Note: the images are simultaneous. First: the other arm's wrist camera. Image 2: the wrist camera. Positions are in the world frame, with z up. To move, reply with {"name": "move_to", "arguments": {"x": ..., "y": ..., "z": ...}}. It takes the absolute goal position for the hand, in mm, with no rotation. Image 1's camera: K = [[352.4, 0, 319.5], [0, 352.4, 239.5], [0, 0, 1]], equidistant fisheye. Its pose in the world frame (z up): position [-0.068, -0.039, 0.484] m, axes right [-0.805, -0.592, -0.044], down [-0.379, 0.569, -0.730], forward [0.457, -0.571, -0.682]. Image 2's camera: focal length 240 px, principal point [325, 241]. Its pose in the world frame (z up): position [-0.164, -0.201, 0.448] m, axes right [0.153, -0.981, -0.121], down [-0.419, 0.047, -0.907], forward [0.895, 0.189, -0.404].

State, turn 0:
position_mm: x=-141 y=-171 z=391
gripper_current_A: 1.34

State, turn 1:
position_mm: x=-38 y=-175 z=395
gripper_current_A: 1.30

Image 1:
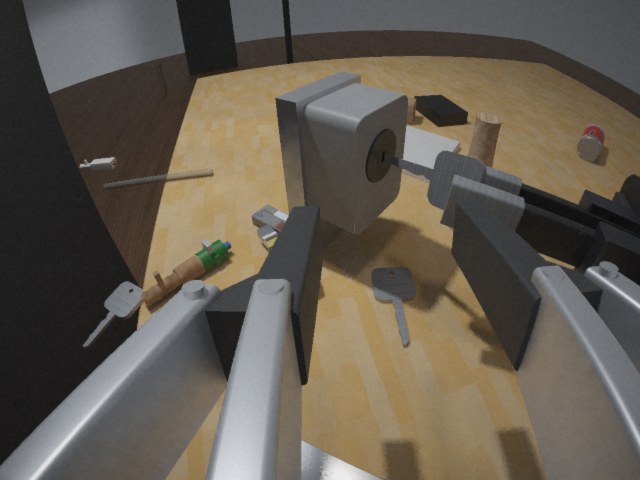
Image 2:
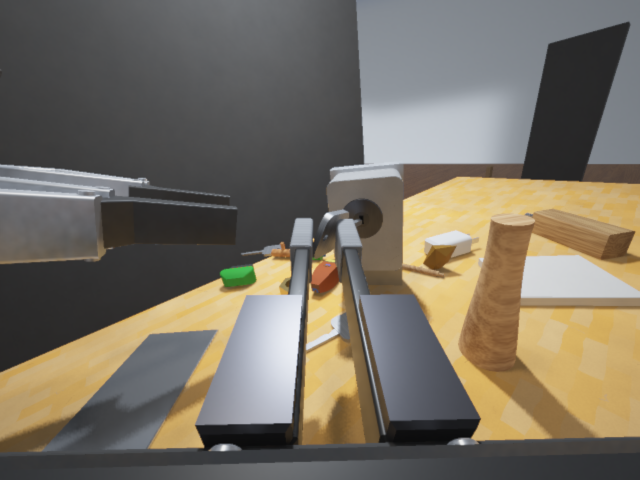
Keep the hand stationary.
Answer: {"name": "move_to", "arguments": {"x": -38, "y": -175, "z": 395}}
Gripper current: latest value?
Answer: 1.30 A
